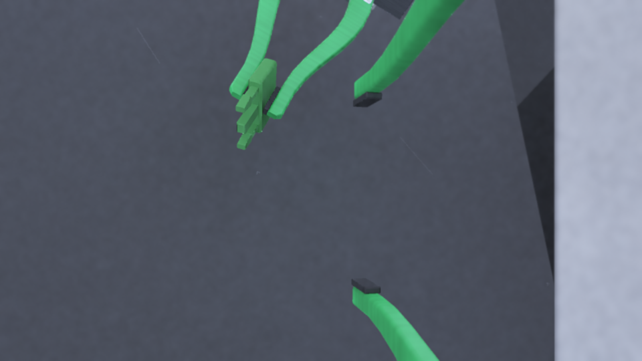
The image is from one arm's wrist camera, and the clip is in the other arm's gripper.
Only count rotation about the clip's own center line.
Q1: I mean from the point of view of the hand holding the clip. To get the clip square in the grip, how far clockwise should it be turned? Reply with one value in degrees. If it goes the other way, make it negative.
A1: -18.3

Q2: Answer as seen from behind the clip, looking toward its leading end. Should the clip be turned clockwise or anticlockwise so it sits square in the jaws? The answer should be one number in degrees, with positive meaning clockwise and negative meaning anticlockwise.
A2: -18.3
